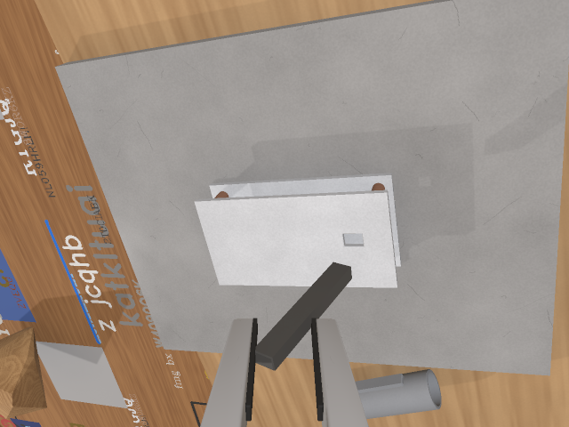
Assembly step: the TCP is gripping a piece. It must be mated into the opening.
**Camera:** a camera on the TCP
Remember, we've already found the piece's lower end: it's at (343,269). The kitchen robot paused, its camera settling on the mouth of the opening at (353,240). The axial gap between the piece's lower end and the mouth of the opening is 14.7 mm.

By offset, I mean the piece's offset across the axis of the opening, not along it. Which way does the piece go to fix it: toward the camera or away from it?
Toward the camera, 3.9 mm.
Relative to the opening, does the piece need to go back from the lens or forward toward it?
Forward toward the lens, 3.9 mm.
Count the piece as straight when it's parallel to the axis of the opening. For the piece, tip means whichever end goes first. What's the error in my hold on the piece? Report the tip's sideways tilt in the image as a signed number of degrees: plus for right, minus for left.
16°
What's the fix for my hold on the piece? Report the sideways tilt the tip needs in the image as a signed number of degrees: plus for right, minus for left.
-16°
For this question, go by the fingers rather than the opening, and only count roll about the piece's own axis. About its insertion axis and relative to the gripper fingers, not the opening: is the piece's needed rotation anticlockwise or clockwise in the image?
clockwise
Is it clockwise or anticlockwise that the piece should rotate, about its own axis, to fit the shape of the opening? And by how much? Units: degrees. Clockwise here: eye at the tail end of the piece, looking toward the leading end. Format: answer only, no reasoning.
Anticlockwise, 4°
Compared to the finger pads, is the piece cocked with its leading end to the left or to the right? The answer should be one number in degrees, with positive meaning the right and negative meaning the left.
34
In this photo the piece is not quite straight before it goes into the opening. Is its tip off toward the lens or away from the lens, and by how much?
Toward the lens, 7°
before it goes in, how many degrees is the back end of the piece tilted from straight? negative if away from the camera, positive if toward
-7°
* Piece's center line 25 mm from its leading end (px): (307,310)
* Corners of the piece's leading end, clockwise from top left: (333,261), (351,265), (352,278), (335,273)
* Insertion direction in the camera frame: [0.28, -0.48, 0.83]
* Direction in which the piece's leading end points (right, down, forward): [0.56, -0.47, 0.69]
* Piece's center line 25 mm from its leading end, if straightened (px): (328,313)
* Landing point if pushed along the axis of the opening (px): (350,248)
